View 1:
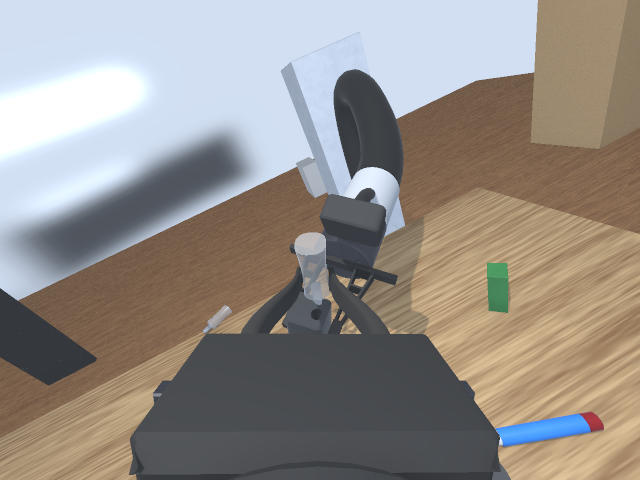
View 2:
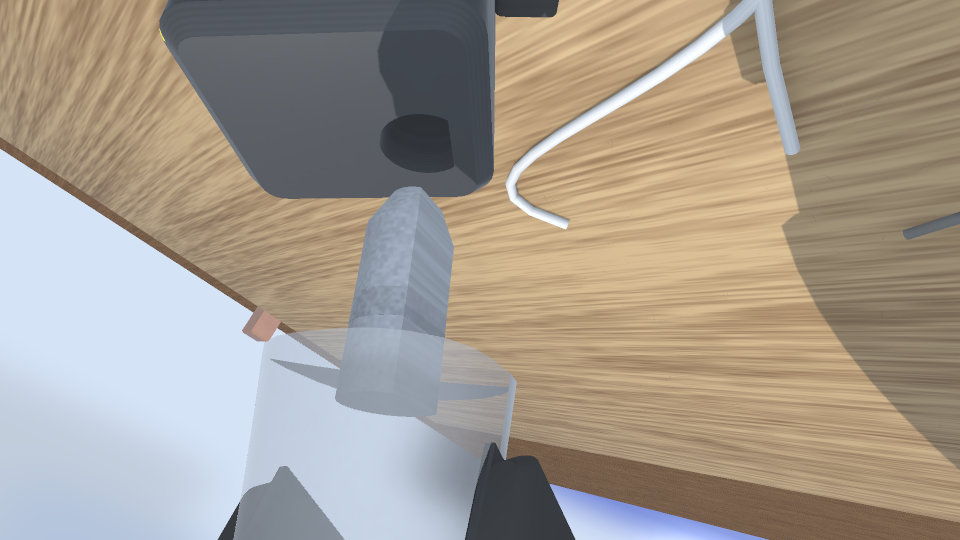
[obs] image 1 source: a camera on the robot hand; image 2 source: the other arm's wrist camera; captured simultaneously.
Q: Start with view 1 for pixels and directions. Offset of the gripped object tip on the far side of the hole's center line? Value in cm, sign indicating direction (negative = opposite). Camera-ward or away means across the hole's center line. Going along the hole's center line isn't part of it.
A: +0.39
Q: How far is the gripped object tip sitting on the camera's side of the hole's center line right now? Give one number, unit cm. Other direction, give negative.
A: -0.39
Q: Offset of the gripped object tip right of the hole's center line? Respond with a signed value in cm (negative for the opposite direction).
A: +0.25
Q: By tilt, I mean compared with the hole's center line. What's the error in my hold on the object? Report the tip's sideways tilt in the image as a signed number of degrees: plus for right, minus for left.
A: 4°
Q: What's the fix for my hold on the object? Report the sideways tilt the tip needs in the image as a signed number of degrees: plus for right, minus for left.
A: -4°
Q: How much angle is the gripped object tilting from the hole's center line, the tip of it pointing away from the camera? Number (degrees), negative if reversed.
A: +1
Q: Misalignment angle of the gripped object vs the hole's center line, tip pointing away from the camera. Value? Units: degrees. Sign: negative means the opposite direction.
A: +1
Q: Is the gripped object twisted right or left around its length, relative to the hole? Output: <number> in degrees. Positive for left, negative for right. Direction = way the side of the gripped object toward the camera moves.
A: -21
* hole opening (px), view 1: [316, 314]
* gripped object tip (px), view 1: [319, 301]
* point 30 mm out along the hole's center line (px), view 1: [315, 291]
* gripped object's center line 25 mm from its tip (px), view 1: [316, 282]
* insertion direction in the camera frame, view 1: [0.02, 0.75, 0.66]
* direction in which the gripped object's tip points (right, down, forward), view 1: [0.09, 0.74, 0.67]
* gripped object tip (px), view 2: [418, 202]
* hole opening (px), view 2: [423, 145]
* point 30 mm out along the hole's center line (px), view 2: [402, 395]
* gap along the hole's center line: 1.13 cm
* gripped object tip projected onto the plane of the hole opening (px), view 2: [425, 118]
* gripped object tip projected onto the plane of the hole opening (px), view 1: [319, 310]
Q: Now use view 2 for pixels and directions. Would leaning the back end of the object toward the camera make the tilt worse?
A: No
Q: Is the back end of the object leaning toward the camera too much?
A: No
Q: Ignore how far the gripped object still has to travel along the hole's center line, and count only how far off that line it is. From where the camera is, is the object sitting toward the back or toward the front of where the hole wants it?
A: front
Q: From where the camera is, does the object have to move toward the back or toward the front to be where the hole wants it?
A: back
